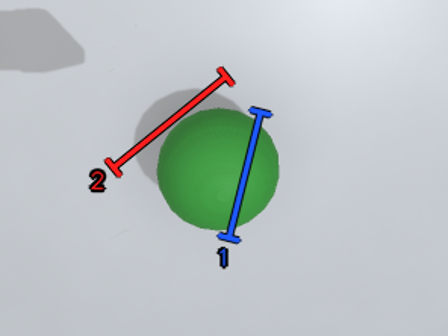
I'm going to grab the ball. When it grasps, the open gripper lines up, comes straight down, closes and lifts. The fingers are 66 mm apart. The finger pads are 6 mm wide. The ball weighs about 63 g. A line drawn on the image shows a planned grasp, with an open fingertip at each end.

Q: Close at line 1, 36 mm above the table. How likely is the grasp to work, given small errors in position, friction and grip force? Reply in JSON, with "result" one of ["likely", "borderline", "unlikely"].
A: {"result": "likely"}
